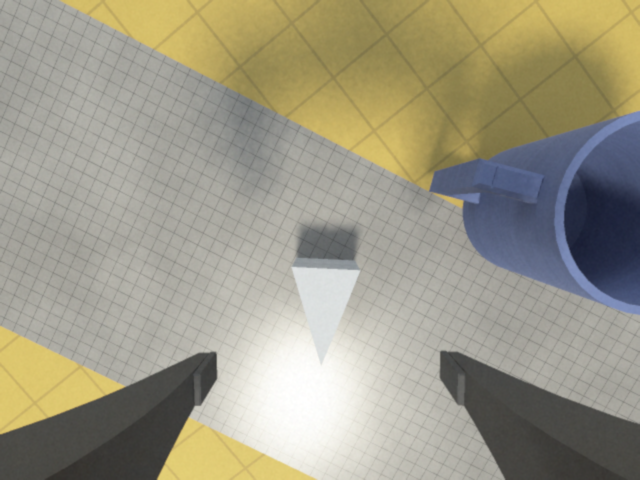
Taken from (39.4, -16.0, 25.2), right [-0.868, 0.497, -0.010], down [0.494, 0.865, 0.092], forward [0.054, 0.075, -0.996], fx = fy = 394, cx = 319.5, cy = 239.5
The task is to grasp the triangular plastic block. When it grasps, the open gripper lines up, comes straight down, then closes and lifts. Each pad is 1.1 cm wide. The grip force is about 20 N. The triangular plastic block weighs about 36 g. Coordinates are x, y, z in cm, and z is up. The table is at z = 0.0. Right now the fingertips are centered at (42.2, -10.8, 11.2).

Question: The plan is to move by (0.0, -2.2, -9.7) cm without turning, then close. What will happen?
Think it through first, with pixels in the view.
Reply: Open fingertips: (241, 269) and (376, 268)
Their height above the table: 1.5 cm
Way in: clear.
The fingers overlap it by 2.2 cm from their tips.
Width at the pads: 3.8 cm
Once gripped, the pads press on it about 5° from head-on.
Weight: about 36 g
Center of mass: (324, 294), 1.7 cm horizontally from the middle of where it's gripped
The pads can hold that.
Answer: It's held firmly, and lifts cleanly.
